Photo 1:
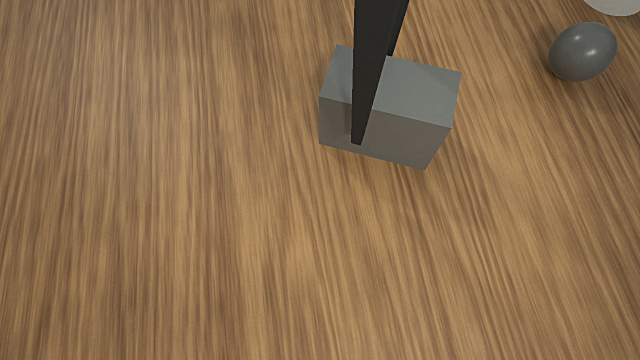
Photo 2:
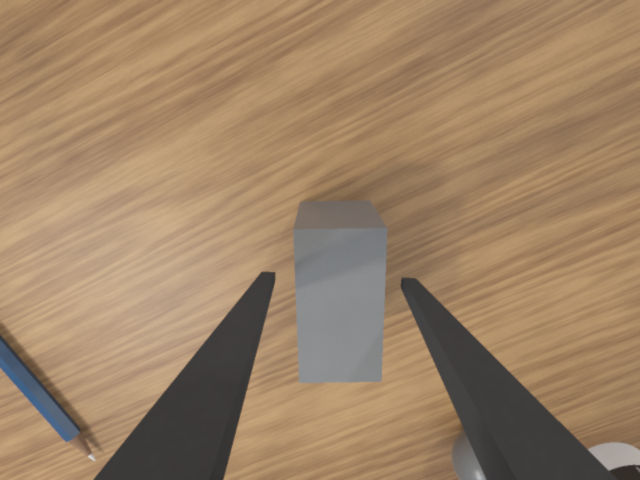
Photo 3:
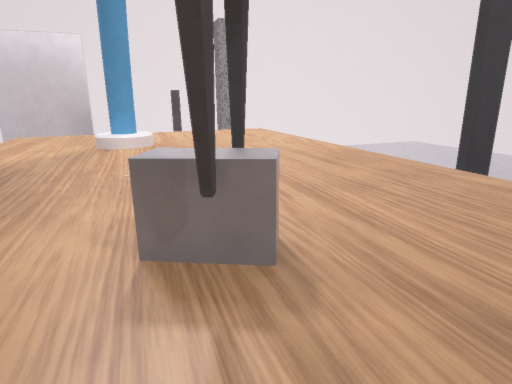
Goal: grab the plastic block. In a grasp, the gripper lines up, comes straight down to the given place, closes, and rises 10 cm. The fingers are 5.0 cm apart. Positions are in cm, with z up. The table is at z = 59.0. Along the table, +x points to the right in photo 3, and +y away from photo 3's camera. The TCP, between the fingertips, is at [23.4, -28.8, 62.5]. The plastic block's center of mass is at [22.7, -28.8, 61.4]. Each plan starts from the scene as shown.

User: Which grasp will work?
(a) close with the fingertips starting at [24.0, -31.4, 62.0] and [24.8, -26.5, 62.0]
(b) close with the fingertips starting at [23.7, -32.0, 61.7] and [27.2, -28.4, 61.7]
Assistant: (a)

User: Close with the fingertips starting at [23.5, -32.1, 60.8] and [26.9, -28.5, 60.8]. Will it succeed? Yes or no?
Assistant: No

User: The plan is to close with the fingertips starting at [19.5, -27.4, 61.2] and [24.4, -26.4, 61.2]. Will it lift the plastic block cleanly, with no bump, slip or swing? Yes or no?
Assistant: No

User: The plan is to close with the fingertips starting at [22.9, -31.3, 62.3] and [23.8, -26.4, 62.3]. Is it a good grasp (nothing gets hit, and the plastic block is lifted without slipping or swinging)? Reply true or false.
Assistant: true

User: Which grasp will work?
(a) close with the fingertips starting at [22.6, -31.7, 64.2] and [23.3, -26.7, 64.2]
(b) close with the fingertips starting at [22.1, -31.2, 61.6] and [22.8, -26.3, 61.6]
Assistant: (b)

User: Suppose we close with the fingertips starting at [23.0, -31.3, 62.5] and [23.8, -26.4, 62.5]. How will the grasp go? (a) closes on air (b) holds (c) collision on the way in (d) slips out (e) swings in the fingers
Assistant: b

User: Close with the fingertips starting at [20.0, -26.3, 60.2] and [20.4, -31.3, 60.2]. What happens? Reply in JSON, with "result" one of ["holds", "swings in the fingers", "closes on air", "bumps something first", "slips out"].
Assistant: {"result": "holds"}

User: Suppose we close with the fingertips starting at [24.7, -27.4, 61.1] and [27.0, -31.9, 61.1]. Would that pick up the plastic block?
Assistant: No.

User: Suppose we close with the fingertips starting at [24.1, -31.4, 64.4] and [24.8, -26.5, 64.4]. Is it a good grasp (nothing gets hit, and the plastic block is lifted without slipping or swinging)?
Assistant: No

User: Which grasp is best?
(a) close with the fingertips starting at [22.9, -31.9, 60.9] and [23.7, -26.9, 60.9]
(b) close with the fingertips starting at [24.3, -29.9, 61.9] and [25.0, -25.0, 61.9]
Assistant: (a)
